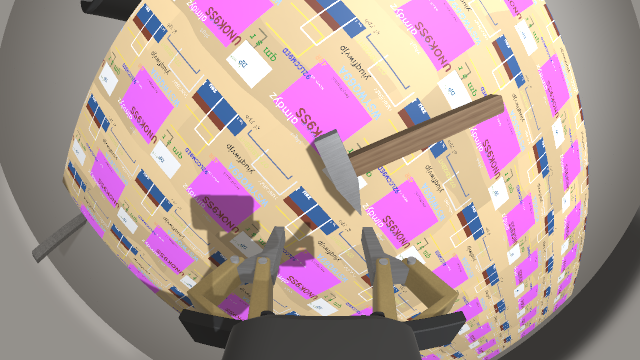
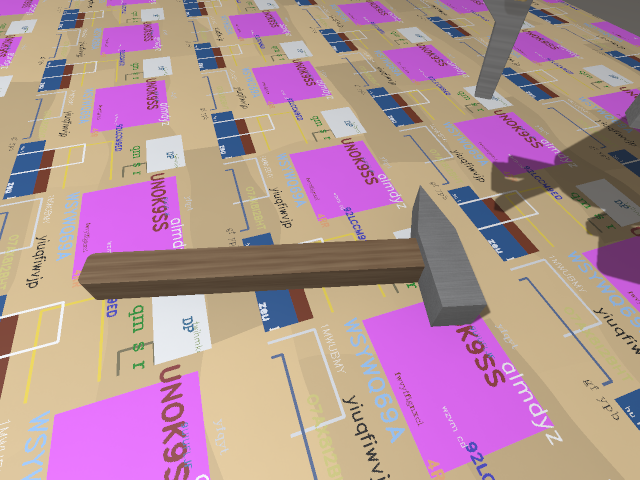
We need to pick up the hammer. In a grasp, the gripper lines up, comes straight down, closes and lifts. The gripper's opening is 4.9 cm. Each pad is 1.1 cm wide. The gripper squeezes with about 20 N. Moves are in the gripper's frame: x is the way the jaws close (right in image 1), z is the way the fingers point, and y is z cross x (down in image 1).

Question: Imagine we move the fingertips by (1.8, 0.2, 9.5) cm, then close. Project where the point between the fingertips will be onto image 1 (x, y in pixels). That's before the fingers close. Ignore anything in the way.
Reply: (341, 181)

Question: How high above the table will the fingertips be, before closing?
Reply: 1.4 cm

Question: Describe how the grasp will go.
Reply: It's held firmly, and lifts cleanly.
